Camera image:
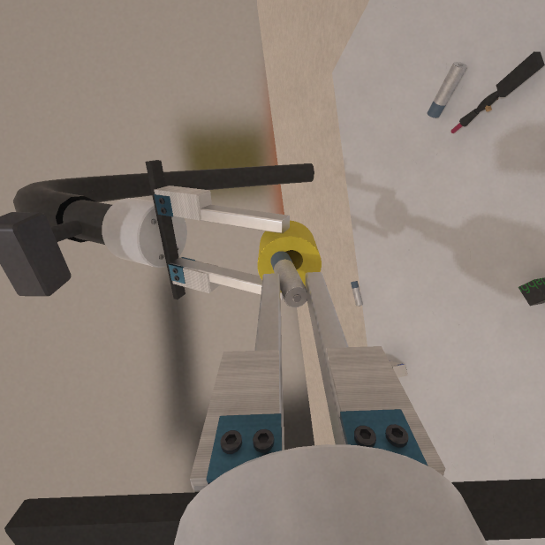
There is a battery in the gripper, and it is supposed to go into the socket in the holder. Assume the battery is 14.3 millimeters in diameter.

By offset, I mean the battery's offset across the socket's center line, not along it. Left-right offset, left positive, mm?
8.0 mm
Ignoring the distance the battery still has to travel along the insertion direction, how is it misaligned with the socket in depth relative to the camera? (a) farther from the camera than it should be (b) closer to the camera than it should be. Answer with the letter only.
b
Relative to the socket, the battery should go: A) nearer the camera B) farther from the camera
B
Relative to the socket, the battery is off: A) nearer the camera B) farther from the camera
A
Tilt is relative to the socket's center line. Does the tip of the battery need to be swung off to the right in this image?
Yes.
